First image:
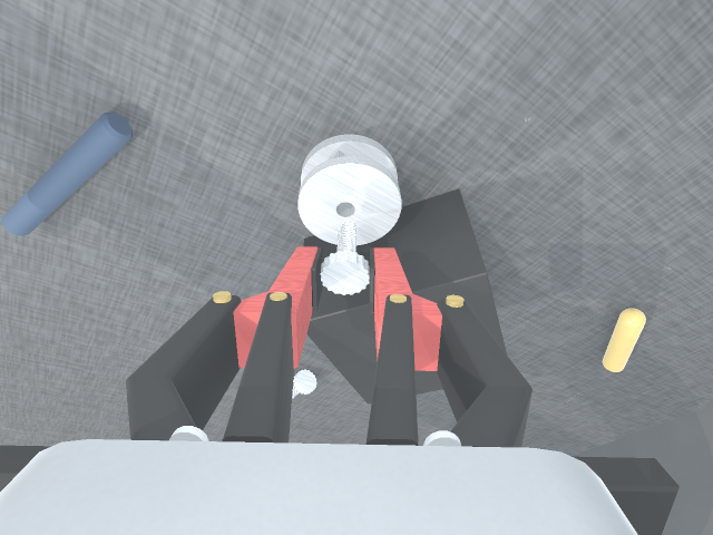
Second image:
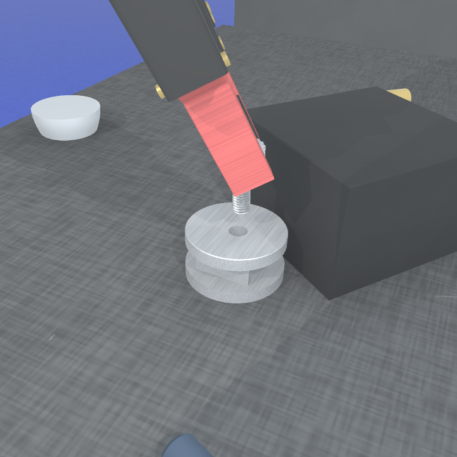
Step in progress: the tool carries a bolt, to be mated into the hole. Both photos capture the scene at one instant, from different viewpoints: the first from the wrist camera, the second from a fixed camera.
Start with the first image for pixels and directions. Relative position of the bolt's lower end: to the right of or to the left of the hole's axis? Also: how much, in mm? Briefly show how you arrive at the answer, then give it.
Tip at (347, 227), hole at (345, 209)
Gap along the axis ≈ 10.7 mm
Pushed straight in, it lands at (347, 211)
Its miss has a component of 1.9 px right
Scale that way ≈ 2.2 px/mm
Offset = 1.9 / 2.2 = 0.9 mm
Answer: 0.9 mm right
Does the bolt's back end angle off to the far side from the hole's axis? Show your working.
If it were straight, the bolt would be seen about 41° from end-on
It's seen about 39° from end-on
Its back end leans 41 - 39 = 2° to the near side, so its tip points to the far side
Answer: No
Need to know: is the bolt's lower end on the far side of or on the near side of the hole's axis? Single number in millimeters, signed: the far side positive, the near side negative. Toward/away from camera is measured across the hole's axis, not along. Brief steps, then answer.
The first image: tip at (347, 227), hole at (345, 209)
The second image: tip at (241, 209), hole at (238, 230)
Let g be the gap along the axis, d the offset away from the first image's camera, and s the offset to the right in the first image
s ≈ 0.9 mm
In the first image it looks 7.5 mm out along the axis: 0.62 g + 0.78 d = 7.5
In the second image it looks 0.9 mm across the axis (right is positive): 0.99 d - 0.16 s = 0.9
Solving: g = 10.8 mm, d = 1.1 mm
Answer: +1.1
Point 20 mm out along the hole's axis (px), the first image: (345, 239)
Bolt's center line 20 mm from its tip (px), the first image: (346, 258)
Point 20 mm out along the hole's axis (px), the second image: (240, 192)
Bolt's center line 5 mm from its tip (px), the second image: (241, 200)
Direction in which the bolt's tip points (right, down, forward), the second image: [0.00, 0.80, 0.59]
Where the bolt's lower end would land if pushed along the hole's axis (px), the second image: (240, 229)
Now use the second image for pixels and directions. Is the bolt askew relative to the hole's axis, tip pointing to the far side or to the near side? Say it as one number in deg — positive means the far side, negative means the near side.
+3
